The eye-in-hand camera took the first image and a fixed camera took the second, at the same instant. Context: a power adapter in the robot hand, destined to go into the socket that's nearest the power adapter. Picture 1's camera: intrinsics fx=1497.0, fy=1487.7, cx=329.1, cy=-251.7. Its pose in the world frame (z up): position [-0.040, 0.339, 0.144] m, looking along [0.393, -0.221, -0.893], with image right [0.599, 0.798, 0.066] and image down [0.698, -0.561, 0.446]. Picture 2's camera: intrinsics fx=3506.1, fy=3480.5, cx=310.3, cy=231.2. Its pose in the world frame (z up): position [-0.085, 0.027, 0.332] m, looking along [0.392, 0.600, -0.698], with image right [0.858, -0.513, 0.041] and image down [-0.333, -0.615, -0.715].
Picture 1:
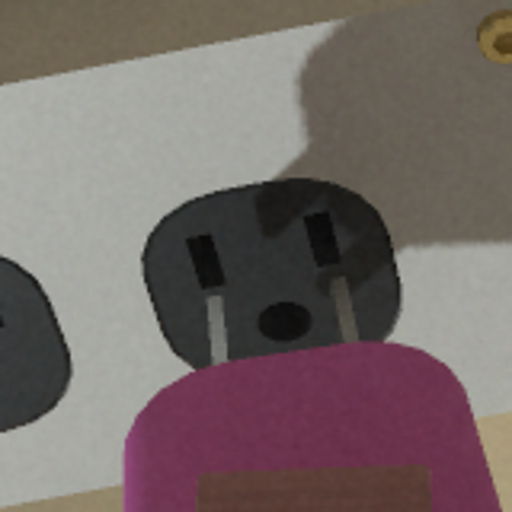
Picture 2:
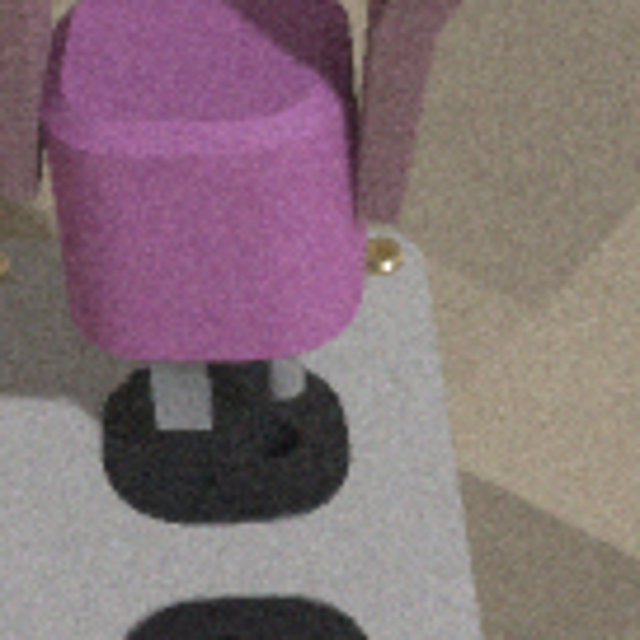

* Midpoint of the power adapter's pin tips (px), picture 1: [282, 348]
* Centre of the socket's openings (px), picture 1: [274, 284]
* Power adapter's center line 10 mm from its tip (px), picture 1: [293, 420]
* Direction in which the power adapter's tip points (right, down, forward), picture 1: [-0.14, -0.33, 0.93]
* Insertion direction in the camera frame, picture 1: [-0.07, -0.45, 0.89]
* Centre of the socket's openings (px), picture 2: [225, 438]
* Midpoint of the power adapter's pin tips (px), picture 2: [233, 389]
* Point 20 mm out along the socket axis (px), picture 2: [229, 321]
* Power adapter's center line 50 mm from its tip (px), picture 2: [194, 47]
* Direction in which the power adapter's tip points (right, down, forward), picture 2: [0.07, 0.77, 0.63]
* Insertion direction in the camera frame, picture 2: [-0.04, 0.72, 0.70]
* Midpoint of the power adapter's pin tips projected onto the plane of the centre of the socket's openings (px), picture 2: [231, 436]
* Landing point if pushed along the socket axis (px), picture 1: [279, 289]
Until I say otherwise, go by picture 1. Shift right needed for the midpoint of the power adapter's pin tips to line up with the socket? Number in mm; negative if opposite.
-0.6
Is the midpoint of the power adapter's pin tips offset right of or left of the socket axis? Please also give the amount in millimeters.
Right, 0.6 mm
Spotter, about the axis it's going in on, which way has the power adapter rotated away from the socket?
Clockwise
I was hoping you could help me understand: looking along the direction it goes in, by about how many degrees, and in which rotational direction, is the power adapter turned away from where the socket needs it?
7.6° clockwise
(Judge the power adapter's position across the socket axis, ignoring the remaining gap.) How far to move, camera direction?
0.7 mm toward the camera.
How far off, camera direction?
0.7 mm too far from the camera.
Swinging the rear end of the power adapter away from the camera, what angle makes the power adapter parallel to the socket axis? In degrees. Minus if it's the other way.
6.8
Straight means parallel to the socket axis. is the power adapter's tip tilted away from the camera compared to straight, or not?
yes
